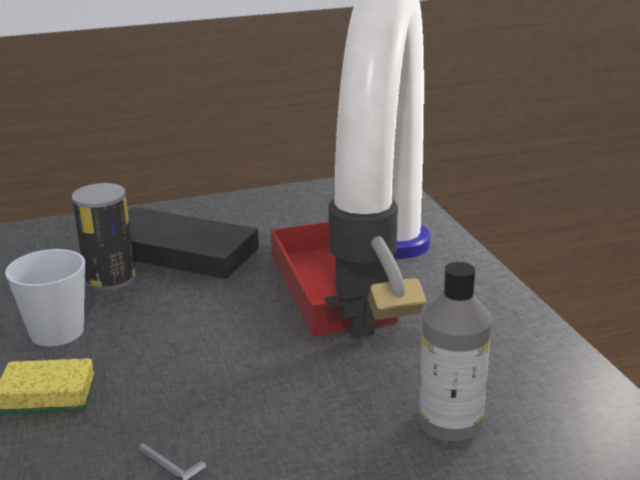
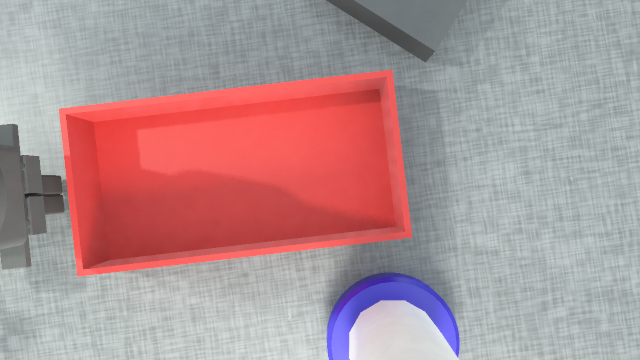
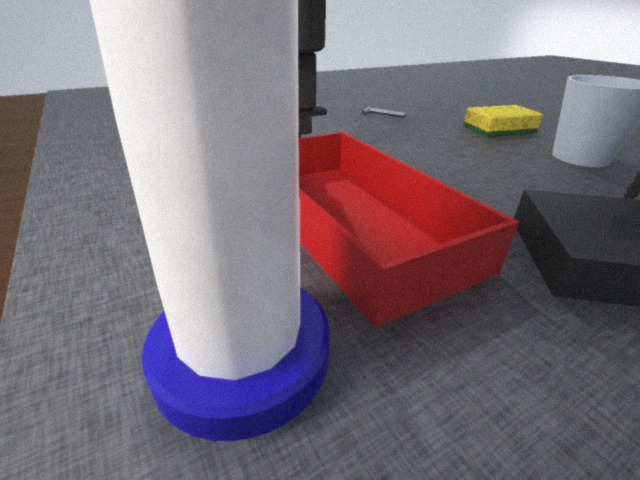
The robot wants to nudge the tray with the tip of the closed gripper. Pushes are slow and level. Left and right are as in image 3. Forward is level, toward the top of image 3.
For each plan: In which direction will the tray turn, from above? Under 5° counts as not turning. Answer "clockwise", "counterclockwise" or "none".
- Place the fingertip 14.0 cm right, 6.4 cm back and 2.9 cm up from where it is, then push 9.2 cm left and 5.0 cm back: counterclockwise
